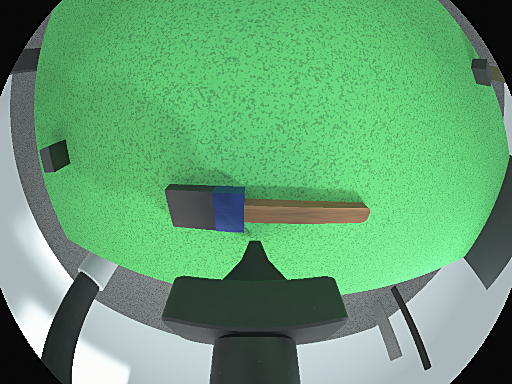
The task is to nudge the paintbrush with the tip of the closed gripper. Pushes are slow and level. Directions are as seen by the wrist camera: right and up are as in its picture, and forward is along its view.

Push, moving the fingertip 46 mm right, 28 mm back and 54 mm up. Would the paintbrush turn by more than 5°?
Yes.

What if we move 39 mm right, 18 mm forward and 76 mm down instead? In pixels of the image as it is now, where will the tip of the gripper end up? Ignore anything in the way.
[286, 292]

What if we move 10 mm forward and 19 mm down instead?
[255, 255]

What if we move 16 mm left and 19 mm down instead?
[240, 259]

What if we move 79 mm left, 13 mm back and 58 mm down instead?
[183, 290]

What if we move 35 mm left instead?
[221, 241]
